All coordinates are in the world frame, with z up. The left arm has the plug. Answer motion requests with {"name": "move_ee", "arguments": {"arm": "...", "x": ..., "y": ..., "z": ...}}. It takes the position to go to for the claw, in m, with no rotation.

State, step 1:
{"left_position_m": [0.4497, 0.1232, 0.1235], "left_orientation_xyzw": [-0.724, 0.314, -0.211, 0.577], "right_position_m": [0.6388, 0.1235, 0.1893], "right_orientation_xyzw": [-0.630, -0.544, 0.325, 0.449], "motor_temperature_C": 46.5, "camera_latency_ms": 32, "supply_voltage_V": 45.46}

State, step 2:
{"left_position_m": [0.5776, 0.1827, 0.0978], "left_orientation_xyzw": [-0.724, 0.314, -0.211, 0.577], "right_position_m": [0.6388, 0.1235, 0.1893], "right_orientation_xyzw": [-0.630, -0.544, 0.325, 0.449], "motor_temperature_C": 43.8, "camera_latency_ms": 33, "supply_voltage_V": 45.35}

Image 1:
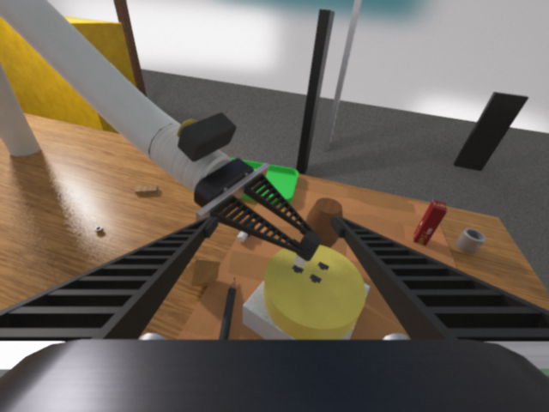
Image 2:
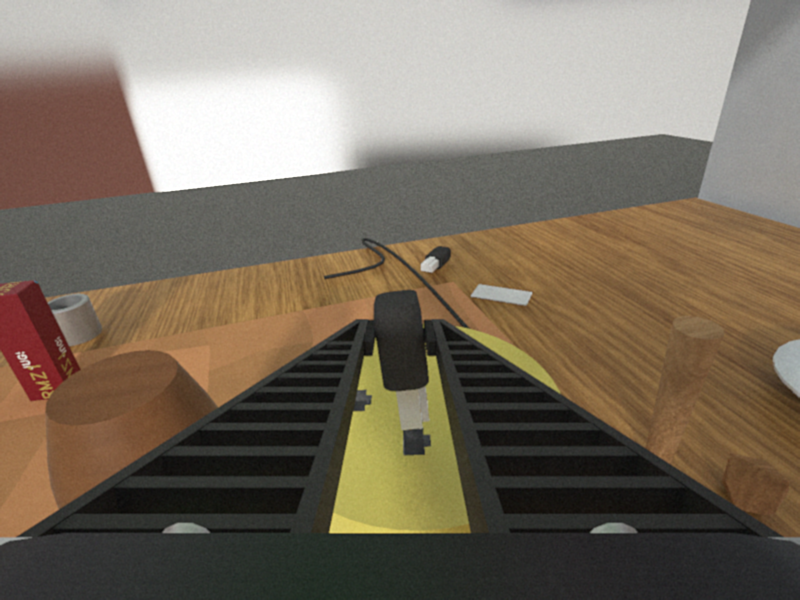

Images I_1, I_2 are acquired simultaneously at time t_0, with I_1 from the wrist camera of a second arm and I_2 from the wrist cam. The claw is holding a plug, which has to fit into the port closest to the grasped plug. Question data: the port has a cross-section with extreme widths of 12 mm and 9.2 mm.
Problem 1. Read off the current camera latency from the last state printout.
33 ms

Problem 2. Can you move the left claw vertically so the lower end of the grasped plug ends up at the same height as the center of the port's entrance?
{"name": "move_ee", "arguments": {"arm": "left", "x": 0.5776, "y": 0.1827, "z": 0.0882}}
